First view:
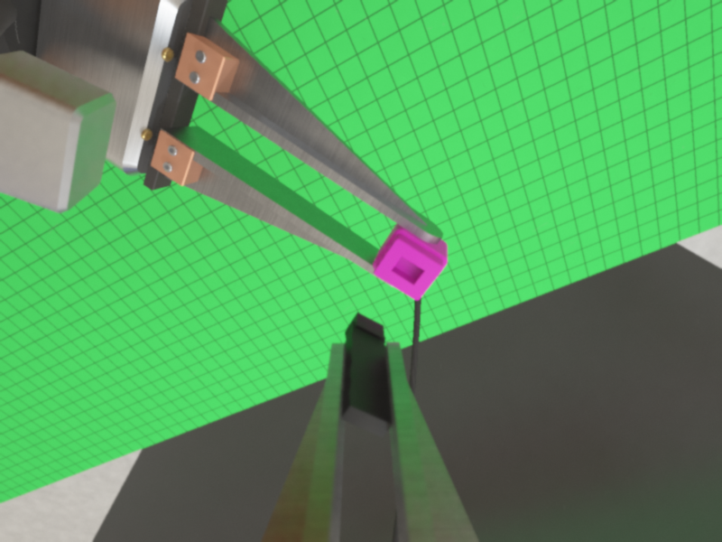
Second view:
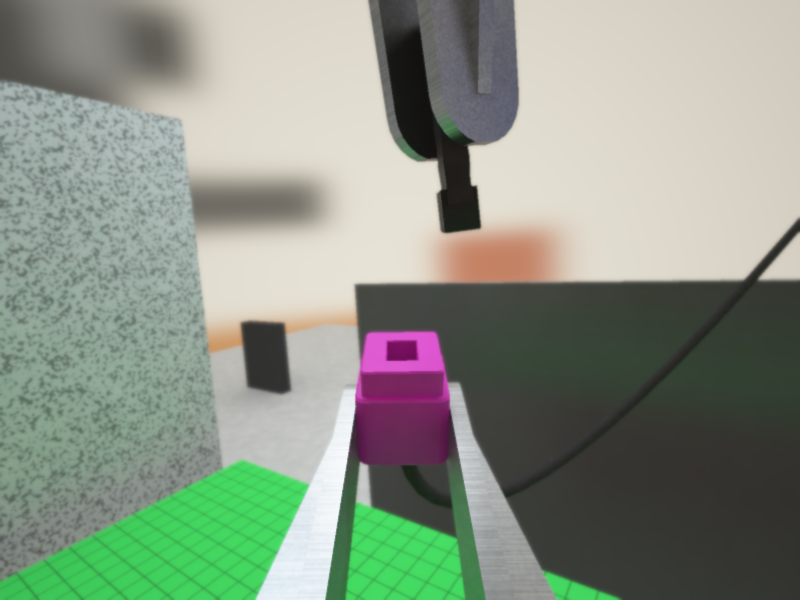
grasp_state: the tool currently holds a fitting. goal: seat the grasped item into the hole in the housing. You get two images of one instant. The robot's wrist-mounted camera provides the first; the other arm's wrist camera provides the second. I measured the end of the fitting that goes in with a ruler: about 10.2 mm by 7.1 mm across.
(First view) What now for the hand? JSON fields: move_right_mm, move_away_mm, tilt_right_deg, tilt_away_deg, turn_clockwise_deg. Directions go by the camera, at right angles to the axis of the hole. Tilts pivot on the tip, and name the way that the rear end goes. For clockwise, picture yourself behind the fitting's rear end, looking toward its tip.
{"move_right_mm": 8.9, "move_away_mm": -10.1, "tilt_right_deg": -11, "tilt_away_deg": 4, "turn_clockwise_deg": 0}
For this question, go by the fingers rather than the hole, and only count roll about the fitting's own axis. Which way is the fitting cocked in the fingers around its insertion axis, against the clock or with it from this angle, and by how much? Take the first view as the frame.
With the clock, 31°
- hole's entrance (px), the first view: (407, 270)
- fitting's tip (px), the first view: (365, 325)
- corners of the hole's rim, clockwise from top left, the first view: (401, 256), (424, 270), (413, 284), (391, 270)
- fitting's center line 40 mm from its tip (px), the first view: (366, 416)
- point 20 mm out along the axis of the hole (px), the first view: (401, 295)
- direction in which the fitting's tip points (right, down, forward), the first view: [0.00, -0.41, 0.91]
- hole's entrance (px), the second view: (401, 349)
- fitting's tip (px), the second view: (459, 230)
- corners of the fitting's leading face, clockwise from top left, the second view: (441, 232), (472, 228), (480, 229), (445, 233)
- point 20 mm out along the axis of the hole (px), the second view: (400, 269)
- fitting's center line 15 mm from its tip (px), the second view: (451, 155)
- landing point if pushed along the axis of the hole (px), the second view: (455, 360)
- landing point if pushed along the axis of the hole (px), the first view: (379, 286)
